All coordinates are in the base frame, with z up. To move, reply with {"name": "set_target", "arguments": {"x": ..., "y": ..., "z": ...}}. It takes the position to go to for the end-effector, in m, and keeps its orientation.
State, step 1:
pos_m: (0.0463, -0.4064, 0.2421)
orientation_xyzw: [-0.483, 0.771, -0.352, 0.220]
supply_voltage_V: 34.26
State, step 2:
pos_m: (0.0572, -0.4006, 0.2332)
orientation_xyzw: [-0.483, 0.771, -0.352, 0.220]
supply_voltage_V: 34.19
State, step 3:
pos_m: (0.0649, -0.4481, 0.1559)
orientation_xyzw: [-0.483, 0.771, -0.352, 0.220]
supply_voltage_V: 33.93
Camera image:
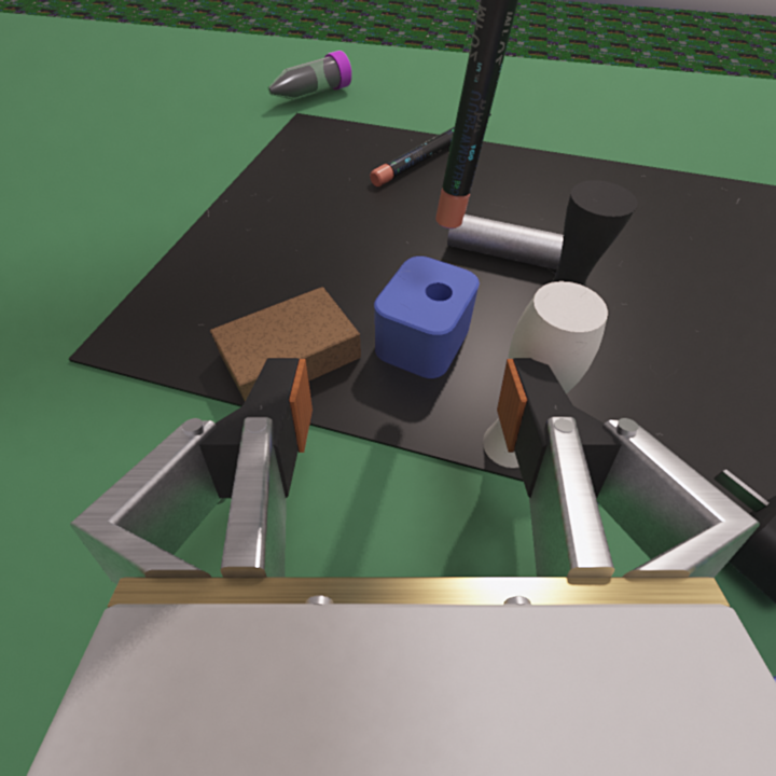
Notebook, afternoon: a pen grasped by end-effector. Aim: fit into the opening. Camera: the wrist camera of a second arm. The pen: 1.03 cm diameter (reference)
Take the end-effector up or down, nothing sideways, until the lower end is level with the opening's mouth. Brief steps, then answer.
Now at (0.0649, -0.4481, 0.1559)
Move by (0.0000, 0.0000, -0.0343)
x: 0.0649 + 0.0000 = 0.0649
y: -0.4481 + 0.0000 = -0.4481
z: 0.1559 - 0.0343 = 0.1216
Answer: {"name": "set_target", "arguments": {"x": 0.0649, "y": -0.4481, "z": 0.1216}}
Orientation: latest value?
[-0.483, 0.771, -0.352, 0.220]
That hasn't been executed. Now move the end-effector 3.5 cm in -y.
{"name": "set_target", "arguments": {"x": 0.0649, "y": -0.4831, "z": 0.1559}}
